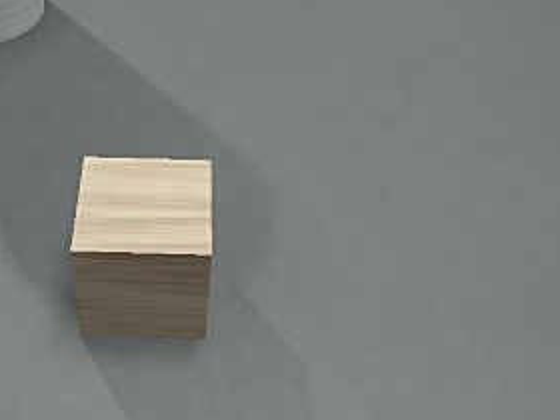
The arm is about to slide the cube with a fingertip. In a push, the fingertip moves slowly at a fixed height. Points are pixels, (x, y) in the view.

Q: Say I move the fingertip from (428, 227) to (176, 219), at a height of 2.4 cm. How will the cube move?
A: It slides along with almost no turn.
